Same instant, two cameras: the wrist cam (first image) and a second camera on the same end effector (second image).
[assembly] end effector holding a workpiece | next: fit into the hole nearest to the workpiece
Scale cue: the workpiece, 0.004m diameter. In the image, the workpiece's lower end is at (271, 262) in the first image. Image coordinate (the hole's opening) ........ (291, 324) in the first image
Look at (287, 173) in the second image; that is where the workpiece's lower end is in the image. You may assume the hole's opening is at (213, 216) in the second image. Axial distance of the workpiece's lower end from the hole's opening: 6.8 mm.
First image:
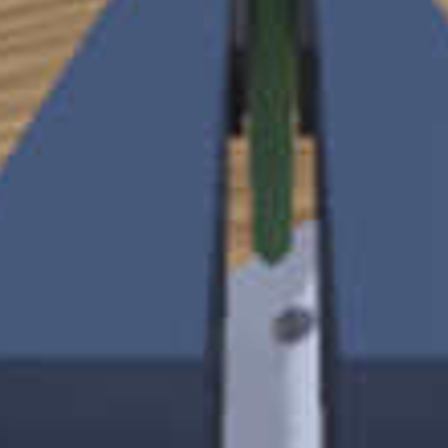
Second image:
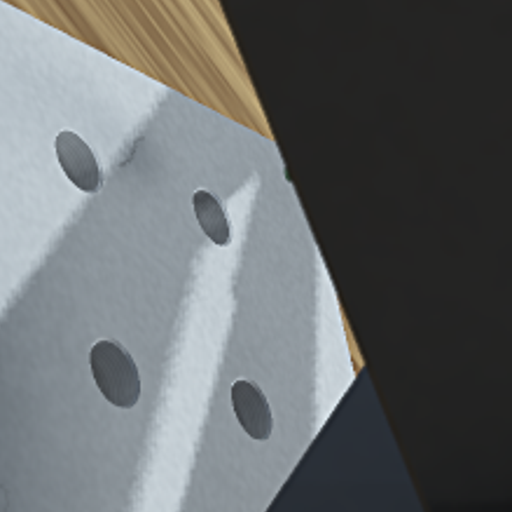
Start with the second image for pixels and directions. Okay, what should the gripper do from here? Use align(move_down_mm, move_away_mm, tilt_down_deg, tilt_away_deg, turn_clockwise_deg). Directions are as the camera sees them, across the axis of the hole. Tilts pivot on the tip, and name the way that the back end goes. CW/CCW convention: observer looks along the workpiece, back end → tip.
align(0.6, -1.1, -15, -4, 0)
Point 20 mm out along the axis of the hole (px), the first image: (231, 162)
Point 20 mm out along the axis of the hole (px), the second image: (427, 116)
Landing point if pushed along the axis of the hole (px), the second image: (215, 206)
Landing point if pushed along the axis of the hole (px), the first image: (291, 315)
